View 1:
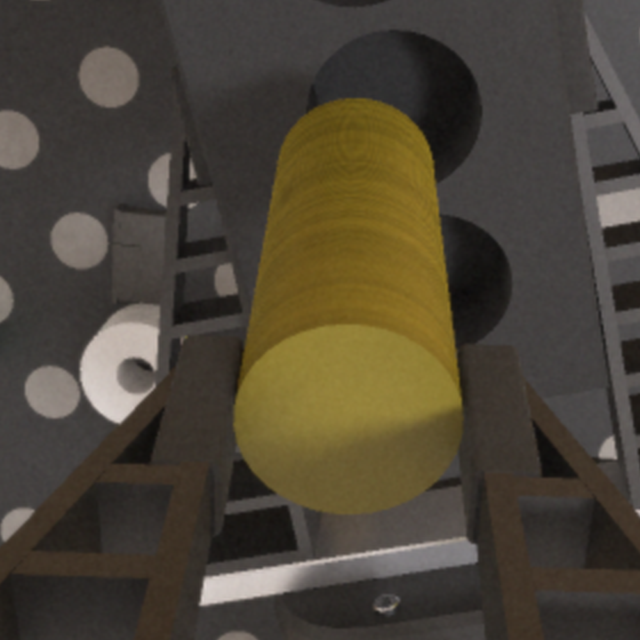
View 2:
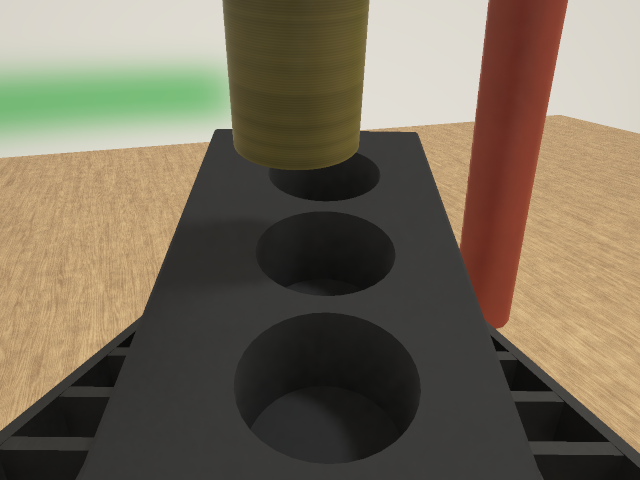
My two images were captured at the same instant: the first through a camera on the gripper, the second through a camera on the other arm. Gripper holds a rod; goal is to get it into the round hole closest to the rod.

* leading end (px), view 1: (355, 171)
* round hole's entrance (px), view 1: (394, 114)
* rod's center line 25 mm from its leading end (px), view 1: (353, 254)
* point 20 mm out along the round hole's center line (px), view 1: (396, 167)
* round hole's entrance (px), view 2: (325, 249)
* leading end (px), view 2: (296, 140)
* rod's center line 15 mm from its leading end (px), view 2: (296, 52)
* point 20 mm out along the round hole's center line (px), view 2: (328, 157)
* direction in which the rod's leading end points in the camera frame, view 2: [-0.02, 0.81, 0.58]
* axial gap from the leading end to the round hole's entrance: 22 mm
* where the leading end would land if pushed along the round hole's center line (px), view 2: (297, 244)
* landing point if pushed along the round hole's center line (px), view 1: (357, 113)

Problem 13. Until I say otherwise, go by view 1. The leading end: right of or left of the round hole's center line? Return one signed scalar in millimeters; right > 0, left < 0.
-6

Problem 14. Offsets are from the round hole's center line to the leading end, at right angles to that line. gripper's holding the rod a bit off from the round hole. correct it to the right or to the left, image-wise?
to the right

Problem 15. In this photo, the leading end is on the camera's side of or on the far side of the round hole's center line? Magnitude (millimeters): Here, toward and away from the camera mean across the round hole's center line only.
0 mm

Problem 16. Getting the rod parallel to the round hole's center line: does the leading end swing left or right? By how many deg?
0°

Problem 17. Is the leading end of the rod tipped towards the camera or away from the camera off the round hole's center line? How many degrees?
1° away
